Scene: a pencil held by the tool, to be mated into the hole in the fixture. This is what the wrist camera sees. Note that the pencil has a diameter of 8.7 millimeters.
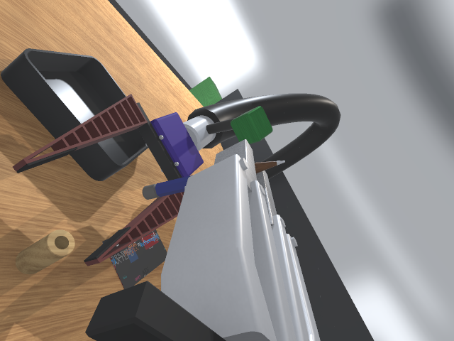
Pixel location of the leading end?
[144, 193]
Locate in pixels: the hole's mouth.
[61, 242]
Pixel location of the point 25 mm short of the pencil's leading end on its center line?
[183, 184]
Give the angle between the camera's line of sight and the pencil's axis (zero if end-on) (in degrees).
65
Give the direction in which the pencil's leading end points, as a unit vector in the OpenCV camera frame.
[-0.97, 0.22, 0.09]
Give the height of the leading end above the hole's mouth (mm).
75.2
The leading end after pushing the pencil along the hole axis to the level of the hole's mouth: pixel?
[62, 242]
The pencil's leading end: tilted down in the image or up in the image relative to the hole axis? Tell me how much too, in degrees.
17° up
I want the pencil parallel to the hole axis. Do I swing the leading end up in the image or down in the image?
Down
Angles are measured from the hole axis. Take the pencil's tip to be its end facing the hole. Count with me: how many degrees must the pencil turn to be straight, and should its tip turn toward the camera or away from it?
6 degrees, away from the camera.
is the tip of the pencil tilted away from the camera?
no
